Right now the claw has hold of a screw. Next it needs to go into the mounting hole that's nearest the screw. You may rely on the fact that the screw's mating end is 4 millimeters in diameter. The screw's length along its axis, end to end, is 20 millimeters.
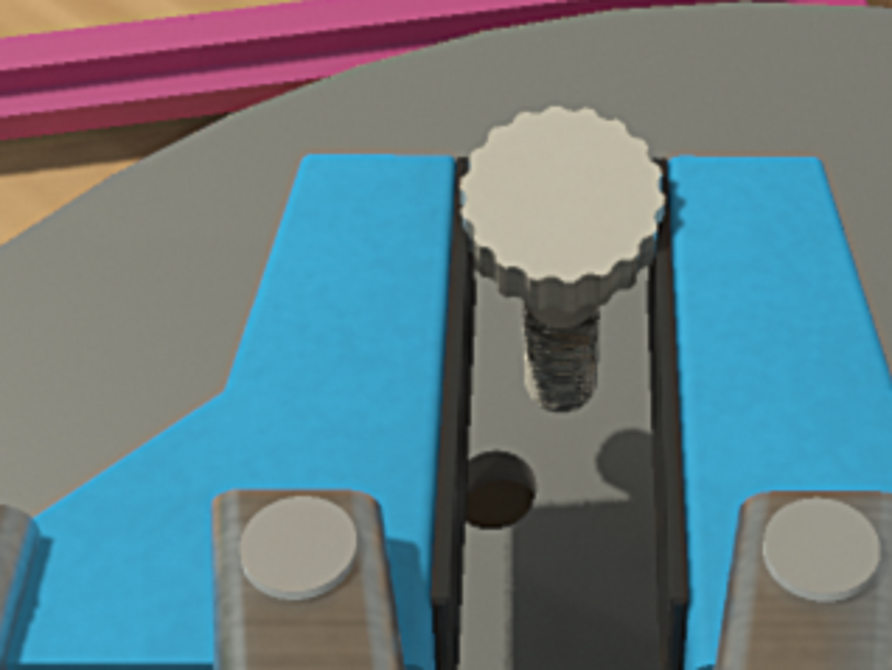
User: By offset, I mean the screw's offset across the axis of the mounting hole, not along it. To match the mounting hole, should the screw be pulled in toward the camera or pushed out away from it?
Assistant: Pulled in

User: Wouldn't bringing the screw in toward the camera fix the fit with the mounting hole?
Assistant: Yes

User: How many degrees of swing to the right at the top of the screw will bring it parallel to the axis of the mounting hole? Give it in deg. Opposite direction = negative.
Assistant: -5

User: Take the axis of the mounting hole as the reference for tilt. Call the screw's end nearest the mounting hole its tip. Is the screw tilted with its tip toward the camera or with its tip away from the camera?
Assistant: It's tilted 5° with its tip away from the camera.

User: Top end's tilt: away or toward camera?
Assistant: toward
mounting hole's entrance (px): [493, 489]
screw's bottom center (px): [561, 381]
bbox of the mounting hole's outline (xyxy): [449, 450, 536, 530]
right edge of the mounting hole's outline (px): [536, 480]
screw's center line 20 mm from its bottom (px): [562, 195]
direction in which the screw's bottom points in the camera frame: [-0.01, 0.59, 0.81]
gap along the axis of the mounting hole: 5.7 mm
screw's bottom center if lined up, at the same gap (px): [481, 440]
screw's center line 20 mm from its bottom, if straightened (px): [521, 170]
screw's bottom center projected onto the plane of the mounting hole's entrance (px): [570, 432]
